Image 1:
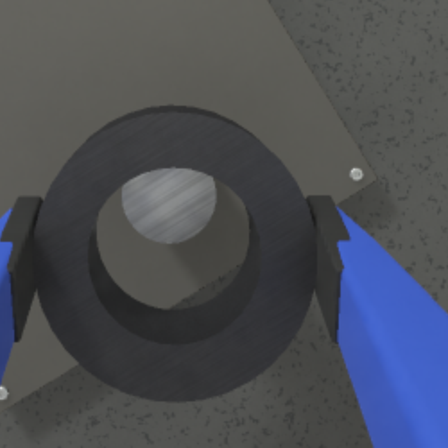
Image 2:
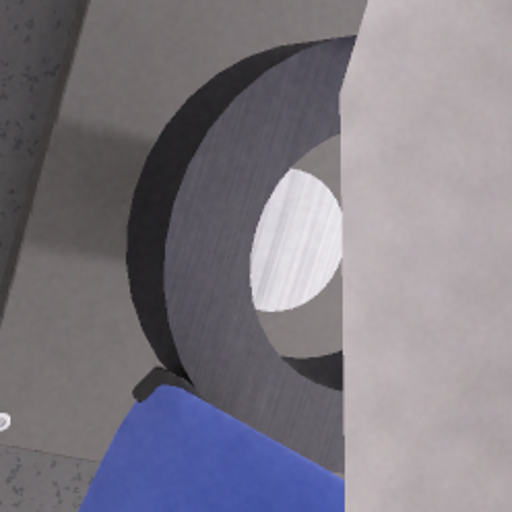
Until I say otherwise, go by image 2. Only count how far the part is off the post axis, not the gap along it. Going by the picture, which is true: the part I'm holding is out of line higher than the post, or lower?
higher
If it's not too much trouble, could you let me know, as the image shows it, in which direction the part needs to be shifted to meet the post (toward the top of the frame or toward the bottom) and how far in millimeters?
Toward the bottom of the frame, 1.7 mm
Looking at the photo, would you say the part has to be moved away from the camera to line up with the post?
Yes
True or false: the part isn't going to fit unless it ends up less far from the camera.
False
